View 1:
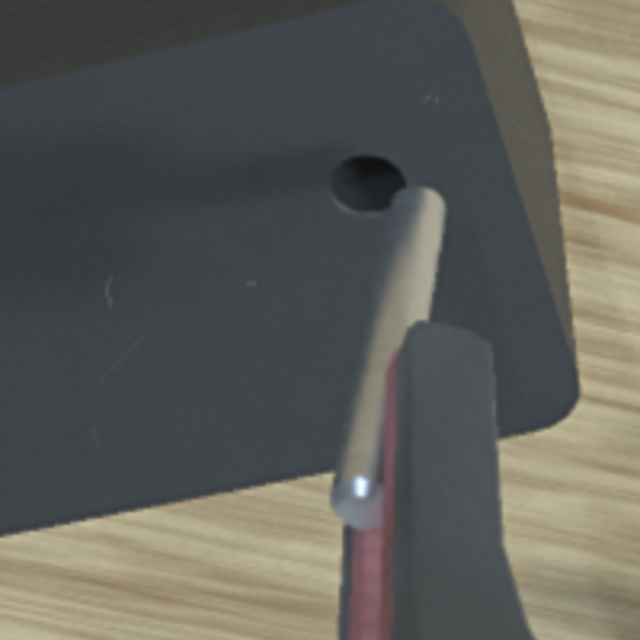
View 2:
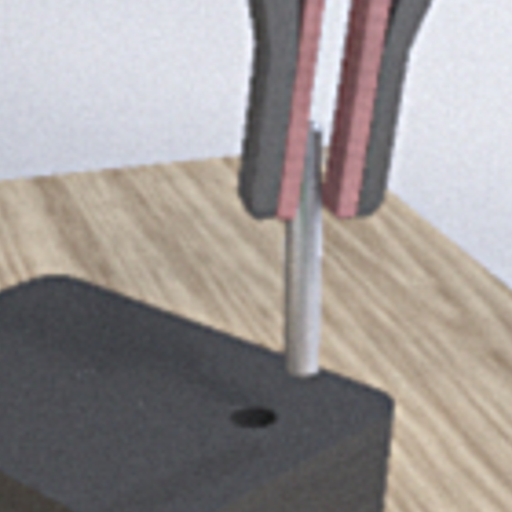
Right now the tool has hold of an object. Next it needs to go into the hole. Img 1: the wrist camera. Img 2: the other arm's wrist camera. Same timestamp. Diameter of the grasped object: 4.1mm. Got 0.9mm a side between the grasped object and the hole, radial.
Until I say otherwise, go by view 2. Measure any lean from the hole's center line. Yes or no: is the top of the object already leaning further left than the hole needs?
yes
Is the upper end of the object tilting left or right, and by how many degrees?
Left, 3 degrees
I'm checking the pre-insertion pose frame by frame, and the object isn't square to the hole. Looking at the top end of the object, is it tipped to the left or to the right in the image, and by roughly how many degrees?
To the left, about 3°
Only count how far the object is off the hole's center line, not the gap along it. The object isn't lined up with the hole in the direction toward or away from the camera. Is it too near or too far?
Too near
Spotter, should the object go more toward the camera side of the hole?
No
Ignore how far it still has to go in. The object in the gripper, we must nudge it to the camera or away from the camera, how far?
Away from the camera, 1.1 mm.
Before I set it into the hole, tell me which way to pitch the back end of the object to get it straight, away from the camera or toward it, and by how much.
Toward the camera by 6°
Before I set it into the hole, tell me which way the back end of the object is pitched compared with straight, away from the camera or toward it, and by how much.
Away from the camera by 6°
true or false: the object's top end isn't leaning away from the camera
false
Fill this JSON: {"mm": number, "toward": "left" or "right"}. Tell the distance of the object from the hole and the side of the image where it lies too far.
{"mm": 5.4, "toward": "right"}
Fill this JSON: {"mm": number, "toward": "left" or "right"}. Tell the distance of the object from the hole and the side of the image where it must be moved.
{"mm": 5.4, "toward": "left"}
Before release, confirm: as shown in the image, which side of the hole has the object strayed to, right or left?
Right
